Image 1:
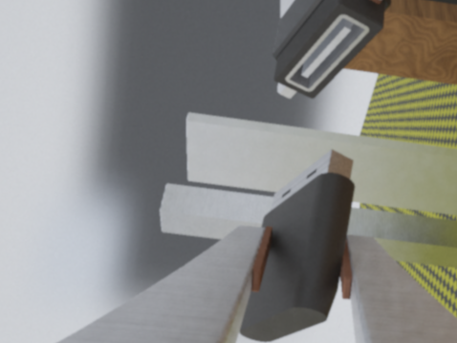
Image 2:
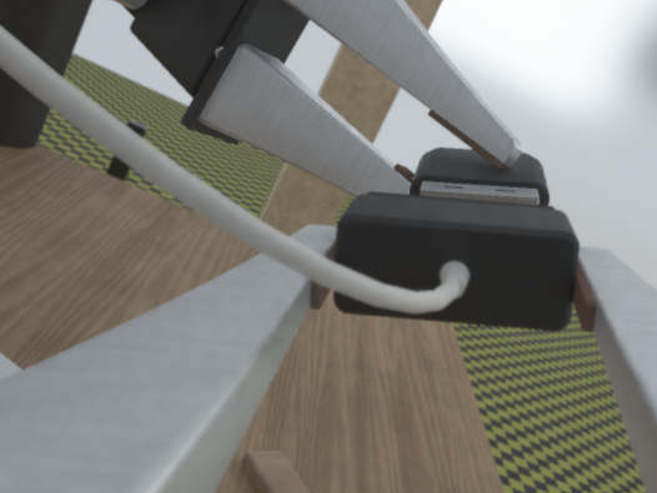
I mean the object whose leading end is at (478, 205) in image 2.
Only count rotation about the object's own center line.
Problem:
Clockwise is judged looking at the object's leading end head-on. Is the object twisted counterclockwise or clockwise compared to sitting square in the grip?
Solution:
Counterclockwise
